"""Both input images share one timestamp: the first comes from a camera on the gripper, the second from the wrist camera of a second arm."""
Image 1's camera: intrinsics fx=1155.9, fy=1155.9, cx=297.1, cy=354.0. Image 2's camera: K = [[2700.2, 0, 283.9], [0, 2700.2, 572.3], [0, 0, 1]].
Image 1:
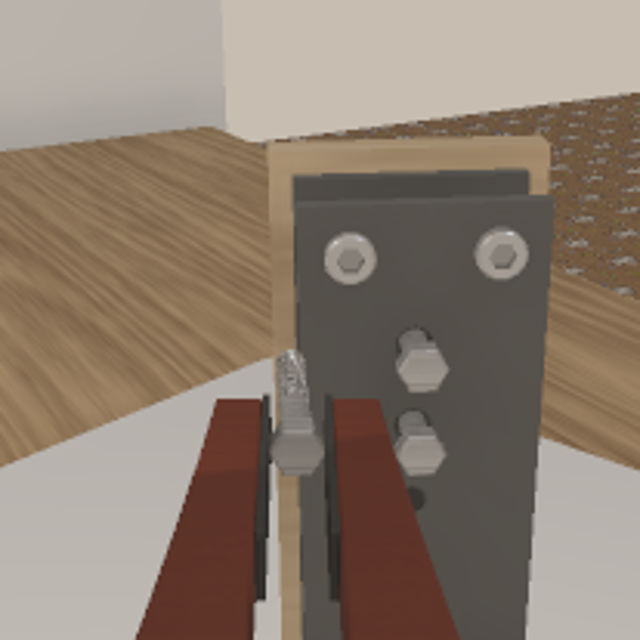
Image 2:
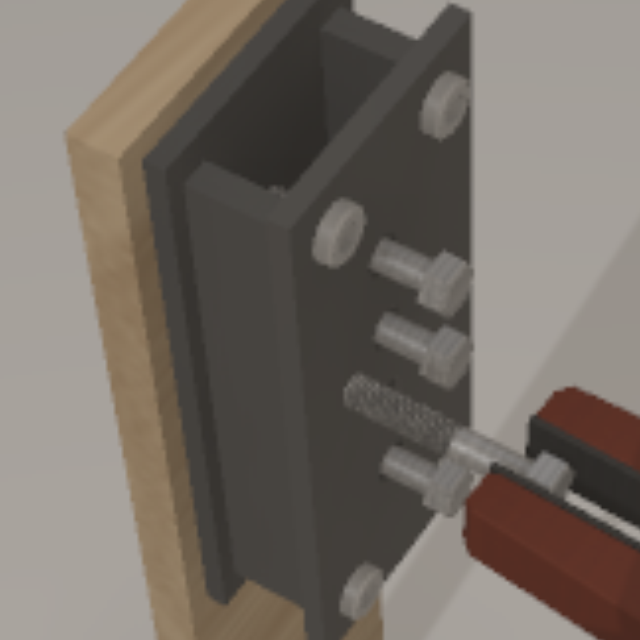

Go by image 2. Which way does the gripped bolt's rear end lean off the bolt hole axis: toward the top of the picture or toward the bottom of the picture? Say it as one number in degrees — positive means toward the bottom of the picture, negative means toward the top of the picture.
1

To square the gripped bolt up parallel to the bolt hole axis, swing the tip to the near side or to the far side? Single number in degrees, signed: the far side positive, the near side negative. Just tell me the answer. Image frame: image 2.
2

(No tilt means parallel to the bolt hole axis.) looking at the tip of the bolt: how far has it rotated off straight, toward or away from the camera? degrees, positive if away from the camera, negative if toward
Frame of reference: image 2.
-2°

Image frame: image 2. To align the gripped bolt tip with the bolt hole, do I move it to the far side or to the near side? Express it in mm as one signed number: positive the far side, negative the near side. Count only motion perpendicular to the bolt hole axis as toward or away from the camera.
24.5

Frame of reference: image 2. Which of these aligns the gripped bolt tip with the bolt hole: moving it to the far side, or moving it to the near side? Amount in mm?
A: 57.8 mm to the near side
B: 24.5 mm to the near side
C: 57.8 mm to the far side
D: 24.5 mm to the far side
D
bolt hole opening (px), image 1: [411, 502]
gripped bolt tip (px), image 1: [290, 362]
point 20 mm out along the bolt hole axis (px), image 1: [436, 602]
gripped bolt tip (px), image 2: [352, 388]
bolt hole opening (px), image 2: [388, 396]
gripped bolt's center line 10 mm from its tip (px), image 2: [458, 443]
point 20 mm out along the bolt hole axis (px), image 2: [582, 491]
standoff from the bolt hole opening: 5.8 mm
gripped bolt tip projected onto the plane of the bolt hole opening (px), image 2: [292, 359]
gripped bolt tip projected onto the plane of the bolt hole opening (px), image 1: [288, 341]
